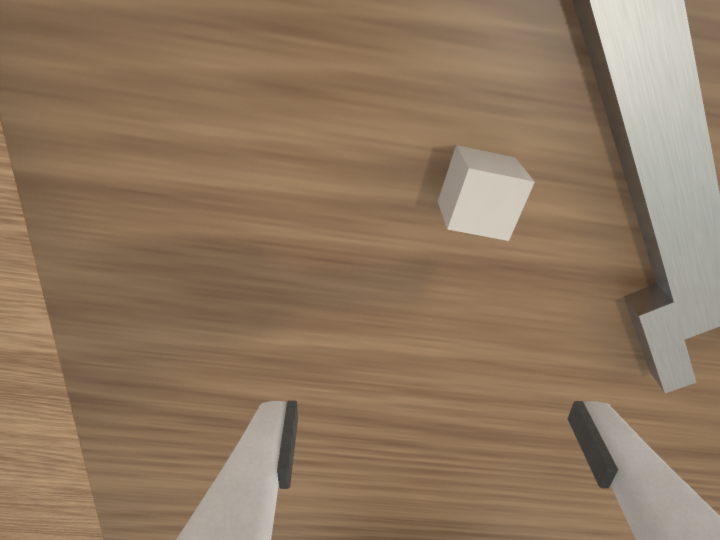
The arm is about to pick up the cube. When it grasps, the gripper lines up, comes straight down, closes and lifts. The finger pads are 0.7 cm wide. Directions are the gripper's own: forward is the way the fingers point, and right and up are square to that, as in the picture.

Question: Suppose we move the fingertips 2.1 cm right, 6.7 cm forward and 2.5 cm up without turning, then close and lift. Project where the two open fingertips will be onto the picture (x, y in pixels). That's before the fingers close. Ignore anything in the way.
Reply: [373, 204] and [574, 206]

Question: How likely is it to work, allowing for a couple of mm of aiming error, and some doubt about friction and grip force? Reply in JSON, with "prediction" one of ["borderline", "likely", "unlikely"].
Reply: {"prediction": "likely"}

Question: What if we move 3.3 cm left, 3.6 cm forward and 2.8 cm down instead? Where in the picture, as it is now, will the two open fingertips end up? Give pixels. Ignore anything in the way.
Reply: [216, 383] and [416, 383]

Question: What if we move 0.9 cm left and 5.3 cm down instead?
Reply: [278, 523] and [499, 523]

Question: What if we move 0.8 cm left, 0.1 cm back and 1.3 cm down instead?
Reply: [267, 446] and [527, 446]

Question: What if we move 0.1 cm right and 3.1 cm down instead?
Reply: [307, 481] and [546, 481]
